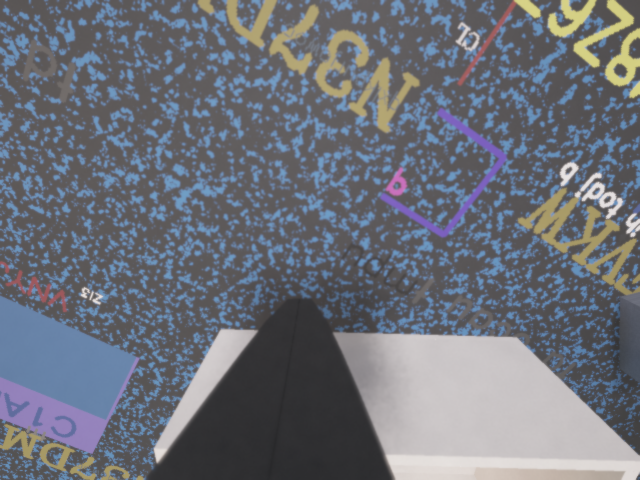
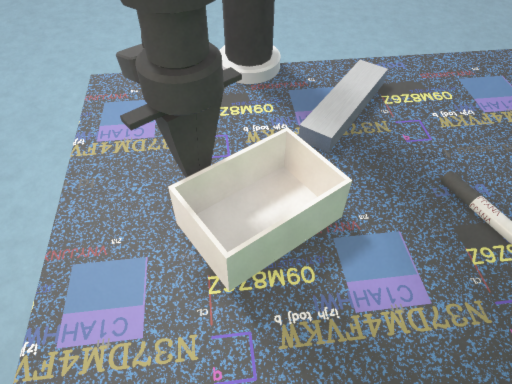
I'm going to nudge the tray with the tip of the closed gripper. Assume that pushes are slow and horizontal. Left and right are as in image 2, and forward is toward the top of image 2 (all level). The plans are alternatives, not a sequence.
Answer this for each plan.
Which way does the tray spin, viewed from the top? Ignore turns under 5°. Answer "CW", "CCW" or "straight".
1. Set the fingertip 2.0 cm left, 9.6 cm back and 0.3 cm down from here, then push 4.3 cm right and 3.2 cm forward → straight
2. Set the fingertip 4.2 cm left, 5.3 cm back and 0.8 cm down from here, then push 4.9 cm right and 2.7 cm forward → CW
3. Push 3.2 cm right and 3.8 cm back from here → CCW
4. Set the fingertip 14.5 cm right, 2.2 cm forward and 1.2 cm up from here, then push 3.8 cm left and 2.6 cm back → straight
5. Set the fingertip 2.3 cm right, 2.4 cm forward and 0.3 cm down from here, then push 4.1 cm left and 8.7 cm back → CCW
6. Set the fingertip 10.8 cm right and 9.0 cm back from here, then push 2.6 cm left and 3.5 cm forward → straight
